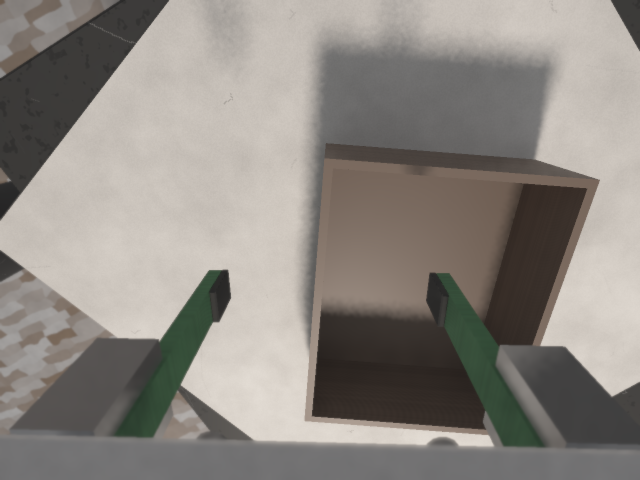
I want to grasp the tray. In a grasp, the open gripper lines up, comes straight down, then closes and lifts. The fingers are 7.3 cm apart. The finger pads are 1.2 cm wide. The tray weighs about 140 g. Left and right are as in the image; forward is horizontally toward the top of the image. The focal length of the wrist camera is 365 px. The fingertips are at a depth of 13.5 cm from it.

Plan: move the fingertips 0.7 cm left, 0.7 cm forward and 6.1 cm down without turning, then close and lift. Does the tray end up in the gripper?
Yes
